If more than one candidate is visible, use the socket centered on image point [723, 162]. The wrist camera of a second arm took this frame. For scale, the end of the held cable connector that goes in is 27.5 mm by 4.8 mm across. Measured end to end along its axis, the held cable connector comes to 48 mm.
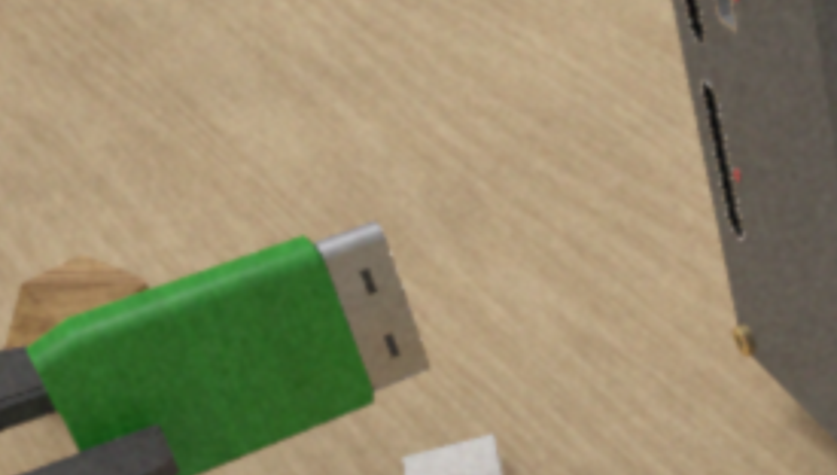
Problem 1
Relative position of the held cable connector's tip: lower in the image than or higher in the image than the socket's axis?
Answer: Lower
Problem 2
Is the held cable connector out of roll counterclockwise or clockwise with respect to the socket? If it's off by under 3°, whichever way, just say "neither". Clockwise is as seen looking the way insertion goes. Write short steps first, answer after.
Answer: Across its tip, its midline runs from (377, 222) to (428, 366)
Matched to the socket, that would run from (377, 222) to (428, 366)
So it's rolled about 0°
Answer: neither
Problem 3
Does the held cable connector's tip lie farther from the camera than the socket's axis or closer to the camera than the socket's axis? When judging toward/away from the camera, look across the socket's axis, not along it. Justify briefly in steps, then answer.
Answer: Tip at (403, 296), socket at (723, 162)
Gap along the axis ≈ 49.2 mm
Pushed straight in, it lands at (695, 192)
Its miss has a component of 36.8 px farther from the camera
Scale that way ≈ 1.88 px/mm
Offset = 36.8 / 1.88 = 19.6 mm
Answer: Farther
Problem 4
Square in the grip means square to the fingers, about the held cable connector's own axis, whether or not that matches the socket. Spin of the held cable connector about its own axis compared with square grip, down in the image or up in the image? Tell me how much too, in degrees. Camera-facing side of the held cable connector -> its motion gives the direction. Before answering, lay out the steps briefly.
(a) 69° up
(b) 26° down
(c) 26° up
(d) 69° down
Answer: Across its tip, its midline runs from (377, 222) to (428, 366)
Square in the fingers, that would run from (393, 245) to (413, 343)
So it's rolled about 26° up in the image
Answer: c
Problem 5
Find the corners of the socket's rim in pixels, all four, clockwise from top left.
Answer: (700, 78), (715, 90), (745, 242), (730, 229)
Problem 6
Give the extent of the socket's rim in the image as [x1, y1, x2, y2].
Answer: [700, 78, 745, 242]
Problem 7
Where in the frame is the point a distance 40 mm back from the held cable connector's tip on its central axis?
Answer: (125, 402)
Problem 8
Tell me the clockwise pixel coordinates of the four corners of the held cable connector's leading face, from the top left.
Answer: (372, 216), (383, 229), (433, 373), (423, 359)
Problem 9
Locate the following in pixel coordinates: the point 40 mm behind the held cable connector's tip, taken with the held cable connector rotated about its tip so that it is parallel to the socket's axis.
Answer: (122, 397)
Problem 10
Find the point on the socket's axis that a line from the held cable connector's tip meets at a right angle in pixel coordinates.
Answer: (414, 270)
